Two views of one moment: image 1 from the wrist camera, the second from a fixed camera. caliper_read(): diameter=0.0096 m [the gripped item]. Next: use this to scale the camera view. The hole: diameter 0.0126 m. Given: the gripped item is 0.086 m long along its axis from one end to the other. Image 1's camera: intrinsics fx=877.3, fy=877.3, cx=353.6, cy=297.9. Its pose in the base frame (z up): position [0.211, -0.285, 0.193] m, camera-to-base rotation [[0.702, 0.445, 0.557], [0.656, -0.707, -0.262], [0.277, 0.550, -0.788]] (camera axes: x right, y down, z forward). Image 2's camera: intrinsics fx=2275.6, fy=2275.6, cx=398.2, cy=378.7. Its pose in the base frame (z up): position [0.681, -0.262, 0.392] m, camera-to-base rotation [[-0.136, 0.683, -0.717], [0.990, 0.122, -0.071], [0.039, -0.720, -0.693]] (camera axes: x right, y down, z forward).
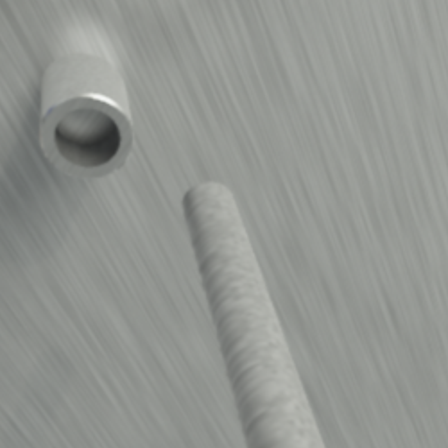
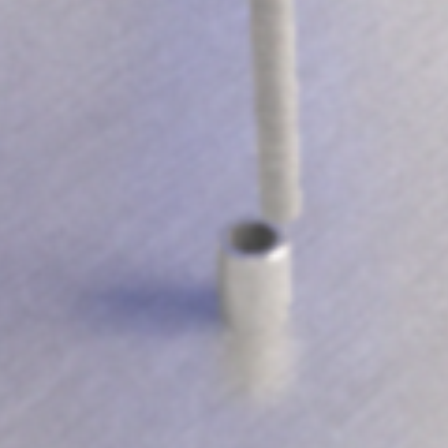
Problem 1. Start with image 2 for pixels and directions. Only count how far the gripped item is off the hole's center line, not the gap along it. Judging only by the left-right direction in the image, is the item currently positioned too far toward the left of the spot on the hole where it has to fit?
No

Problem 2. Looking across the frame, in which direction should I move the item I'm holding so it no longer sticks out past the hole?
To the left.

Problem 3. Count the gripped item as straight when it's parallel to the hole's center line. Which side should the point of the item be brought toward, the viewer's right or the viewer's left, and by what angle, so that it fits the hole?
The viewer's left, 2°

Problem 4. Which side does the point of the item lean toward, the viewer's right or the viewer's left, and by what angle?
The viewer's right, 2°

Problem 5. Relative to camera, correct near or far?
Far

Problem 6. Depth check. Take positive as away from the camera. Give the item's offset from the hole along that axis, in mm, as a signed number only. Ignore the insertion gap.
-19

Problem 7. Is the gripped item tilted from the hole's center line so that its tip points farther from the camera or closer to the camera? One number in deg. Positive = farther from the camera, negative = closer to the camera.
2

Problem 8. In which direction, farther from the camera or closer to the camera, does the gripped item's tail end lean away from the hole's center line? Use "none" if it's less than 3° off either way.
none
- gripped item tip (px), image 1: (207, 204)
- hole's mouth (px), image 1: (87, 138)
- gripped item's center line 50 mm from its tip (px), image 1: (265, 384)
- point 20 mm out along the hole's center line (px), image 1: (92, 183)
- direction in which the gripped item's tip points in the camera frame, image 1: [-0.29, -0.59, 0.76]
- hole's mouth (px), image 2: (252, 237)
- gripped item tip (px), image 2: (279, 210)
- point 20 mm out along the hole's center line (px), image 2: (252, 174)
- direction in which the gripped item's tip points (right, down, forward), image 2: [-0.01, 0.70, 0.72]
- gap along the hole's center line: 25 mm
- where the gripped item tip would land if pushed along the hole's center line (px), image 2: (279, 288)
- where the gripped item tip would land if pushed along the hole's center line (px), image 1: (190, 148)

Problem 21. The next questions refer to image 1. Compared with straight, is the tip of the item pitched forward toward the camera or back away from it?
The tip is pitched forward toward the camera.

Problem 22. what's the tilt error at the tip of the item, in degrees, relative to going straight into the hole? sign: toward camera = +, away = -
+3°
